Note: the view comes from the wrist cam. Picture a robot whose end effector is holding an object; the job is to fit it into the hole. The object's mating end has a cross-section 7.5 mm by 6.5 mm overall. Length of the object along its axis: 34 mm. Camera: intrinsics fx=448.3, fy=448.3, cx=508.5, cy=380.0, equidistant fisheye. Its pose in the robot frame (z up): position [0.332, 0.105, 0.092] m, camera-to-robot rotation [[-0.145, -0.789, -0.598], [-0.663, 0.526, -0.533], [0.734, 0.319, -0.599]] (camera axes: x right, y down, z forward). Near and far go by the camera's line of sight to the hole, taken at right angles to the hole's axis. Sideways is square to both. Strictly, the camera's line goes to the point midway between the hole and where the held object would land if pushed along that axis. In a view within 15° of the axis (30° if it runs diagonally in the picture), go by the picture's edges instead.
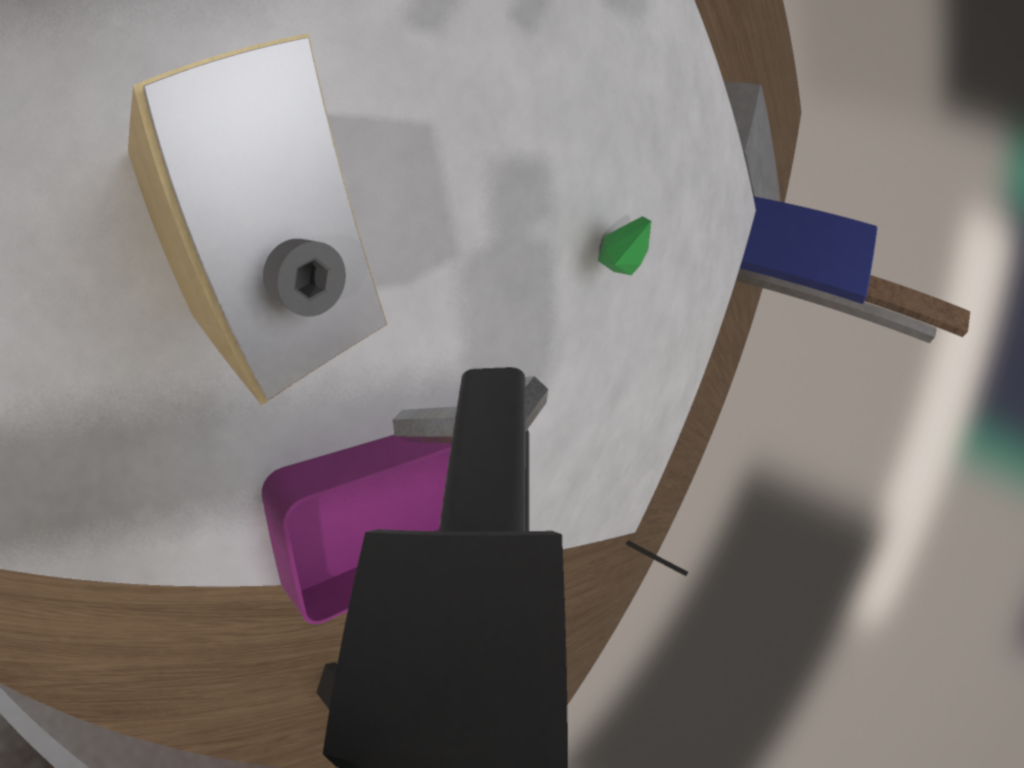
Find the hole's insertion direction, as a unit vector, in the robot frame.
[0.00, 0.00, -1.00]

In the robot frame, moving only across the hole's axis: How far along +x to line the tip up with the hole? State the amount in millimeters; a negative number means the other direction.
37.6

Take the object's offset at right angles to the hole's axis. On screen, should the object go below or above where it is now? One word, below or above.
above

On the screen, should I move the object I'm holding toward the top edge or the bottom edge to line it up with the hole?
top

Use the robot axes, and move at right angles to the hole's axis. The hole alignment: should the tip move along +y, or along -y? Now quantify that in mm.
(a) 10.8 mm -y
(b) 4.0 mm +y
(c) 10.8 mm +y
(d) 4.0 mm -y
b

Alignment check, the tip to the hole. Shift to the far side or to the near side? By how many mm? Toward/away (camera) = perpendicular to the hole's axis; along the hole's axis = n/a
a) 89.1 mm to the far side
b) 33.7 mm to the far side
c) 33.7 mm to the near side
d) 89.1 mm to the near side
c

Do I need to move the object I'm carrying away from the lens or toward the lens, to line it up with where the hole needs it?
I need to move it toward the lens.
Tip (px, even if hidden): [403, 425]
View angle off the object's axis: 38 degrees
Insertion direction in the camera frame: [-0.73, -0.32, 0.60]
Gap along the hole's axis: 8.5 mm
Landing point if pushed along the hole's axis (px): [383, 412]
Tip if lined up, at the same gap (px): [331, 286]
